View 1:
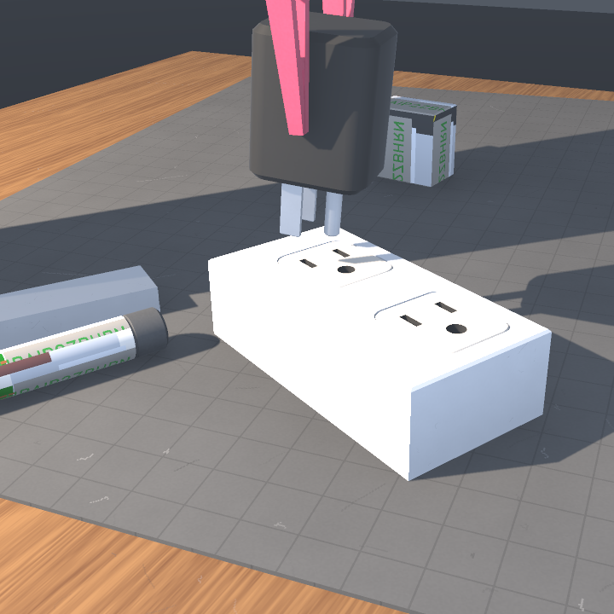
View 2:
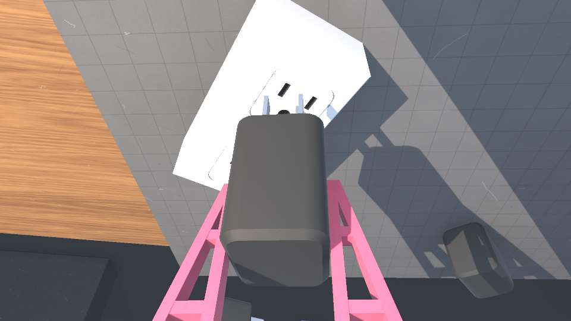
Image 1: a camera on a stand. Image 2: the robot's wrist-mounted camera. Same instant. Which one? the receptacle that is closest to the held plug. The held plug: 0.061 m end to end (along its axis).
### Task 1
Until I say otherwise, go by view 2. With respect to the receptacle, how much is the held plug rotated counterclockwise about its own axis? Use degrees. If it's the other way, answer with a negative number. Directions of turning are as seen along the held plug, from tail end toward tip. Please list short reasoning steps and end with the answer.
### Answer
Across its tip, its midline runs from [267, 111] to [303, 109]
Matched to the receptacle, that would run from [269, 103] to [301, 117]
So it's rolled about 35° counterclockwise
So: 35
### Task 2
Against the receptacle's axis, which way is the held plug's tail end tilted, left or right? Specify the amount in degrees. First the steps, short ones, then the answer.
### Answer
Tip at [285, 110]
50 mm back along its center line: [280, 228]
If it were straight, that would be at [280, 220]
The difference has a component of 0.1 px left
At about 3.45 px/mm, that's 0.1 / 3.45 = 0.0 mm
Its tail end leans asin(0.0 / 50) = 0° that way
So: 0°
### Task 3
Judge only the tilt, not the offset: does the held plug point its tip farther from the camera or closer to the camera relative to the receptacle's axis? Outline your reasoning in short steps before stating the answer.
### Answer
Tip at [285, 110]
50 mm back along its center line: [280, 228]
If it were straight, that would be at [280, 220]
The difference has a component of 8.8 px farther from the camera
At about 1.93 px/mm, that's 8.8 / 1.93 = 4.6 mm
Its tail end leans asin(4.6 / 50) = 5° that way, so its tip points closer to the camera
So: Closer
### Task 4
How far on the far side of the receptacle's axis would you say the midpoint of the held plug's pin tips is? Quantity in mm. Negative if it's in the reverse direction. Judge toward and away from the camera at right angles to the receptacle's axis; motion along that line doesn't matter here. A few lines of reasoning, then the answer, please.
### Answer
View 2: tip at [285, 110], receptacle at [291, 105]
View 1: tip at [313, 230], receptacle at [334, 263]
Let g be the gap along the axis, d the offset away from view 2's camera, and s the offset to the right in view 2
s ≈ -2.2 mm
In view 2 it looks 2.0 mm out along the axis: 0.61 g + 0.79 d + 0.01 s = 2.0
In view 1 it looks 10.1 mm out along the axis: 0.91 g - 0.17 d + 0.37 s = 10.1
Solving: g = 10.9 mm, d = -5.9 mm
So: -5.9
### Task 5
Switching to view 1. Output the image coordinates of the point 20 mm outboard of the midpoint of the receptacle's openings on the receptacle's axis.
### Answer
[333, 202]
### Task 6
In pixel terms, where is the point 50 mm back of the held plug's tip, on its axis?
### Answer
[323, 65]
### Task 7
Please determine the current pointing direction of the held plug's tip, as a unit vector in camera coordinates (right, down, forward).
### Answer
[-0.05, 0.87, 0.49]
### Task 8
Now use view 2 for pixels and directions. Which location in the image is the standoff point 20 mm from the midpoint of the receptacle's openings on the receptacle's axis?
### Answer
[290, 138]
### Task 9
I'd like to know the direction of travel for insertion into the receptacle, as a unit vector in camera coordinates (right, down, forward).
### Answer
[0.03, -0.71, 0.71]
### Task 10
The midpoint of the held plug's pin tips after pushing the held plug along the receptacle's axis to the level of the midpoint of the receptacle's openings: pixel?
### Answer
[286, 93]
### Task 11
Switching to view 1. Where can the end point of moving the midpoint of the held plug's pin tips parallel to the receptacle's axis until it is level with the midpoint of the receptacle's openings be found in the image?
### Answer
[314, 263]
